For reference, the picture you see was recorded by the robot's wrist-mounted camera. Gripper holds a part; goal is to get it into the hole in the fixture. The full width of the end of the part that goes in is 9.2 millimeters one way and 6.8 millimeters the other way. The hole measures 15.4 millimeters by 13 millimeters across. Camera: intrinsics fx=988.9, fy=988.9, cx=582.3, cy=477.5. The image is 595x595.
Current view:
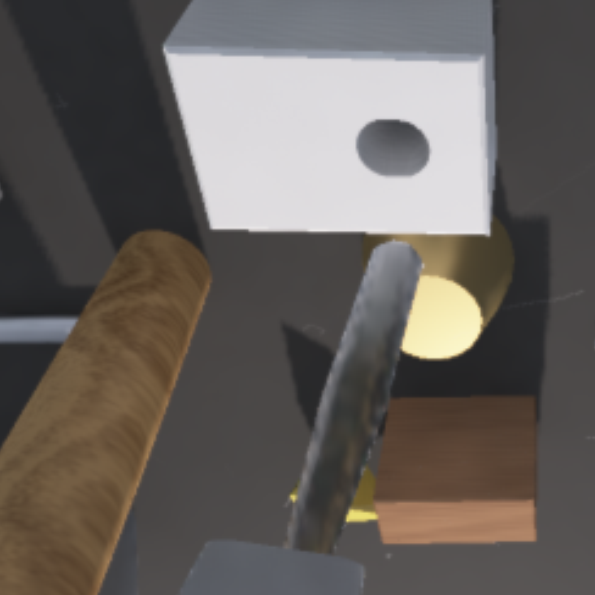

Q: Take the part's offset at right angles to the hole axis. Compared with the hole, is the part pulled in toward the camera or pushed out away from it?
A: Pulled in
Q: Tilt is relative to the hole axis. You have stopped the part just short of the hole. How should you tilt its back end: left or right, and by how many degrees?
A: Right, 3°
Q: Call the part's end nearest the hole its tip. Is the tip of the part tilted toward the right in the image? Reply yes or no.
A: yes
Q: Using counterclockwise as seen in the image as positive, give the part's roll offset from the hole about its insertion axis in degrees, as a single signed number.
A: -10
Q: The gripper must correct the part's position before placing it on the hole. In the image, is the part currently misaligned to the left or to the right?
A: To the right
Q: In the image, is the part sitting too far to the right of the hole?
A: Yes
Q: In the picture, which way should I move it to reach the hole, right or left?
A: left
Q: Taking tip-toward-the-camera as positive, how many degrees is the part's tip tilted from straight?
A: -6 degrees
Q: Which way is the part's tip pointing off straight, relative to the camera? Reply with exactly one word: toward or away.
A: away
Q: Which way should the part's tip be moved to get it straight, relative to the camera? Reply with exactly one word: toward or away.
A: toward
